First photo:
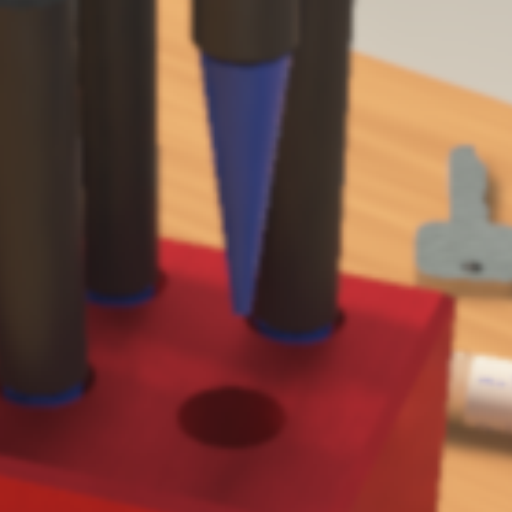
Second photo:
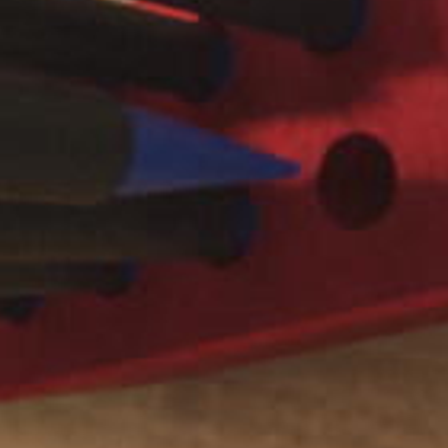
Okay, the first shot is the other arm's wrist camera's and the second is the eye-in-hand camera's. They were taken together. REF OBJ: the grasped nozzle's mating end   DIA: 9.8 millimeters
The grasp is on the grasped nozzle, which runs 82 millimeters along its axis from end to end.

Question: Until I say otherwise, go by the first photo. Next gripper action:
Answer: It's lined up and straight, so push it straight in.
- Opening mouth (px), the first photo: (231, 416)
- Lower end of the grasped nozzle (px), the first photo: (241, 311)
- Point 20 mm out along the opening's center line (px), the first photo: (233, 268)
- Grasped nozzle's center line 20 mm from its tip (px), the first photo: (242, 151)
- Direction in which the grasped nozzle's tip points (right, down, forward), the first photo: [-0.05, 0.79, 0.61]
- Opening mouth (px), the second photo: (355, 180)
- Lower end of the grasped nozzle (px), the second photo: (294, 169)
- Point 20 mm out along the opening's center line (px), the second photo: (261, 170)
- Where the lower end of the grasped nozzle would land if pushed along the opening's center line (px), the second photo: (360, 177)
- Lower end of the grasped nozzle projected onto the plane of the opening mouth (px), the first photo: (239, 417)
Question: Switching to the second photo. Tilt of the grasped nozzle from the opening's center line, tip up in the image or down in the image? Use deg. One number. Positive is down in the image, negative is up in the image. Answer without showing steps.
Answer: 0
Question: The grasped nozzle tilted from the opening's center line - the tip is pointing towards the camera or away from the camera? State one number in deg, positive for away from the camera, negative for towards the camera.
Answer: 0
